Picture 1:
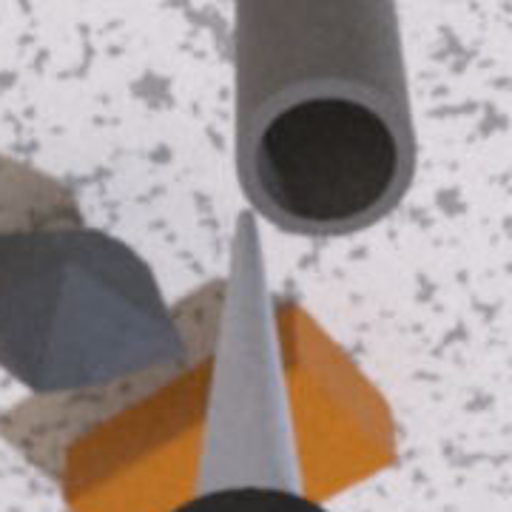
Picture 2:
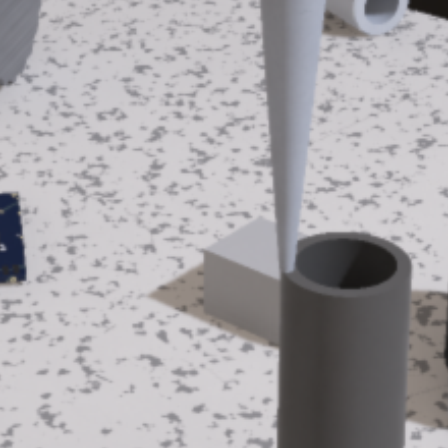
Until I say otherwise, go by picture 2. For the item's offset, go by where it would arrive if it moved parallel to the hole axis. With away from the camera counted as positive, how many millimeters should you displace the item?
5 mm
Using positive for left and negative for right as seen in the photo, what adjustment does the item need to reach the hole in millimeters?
-8 mm
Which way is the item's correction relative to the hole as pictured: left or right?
Right
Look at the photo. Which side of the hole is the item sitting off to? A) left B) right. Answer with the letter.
A
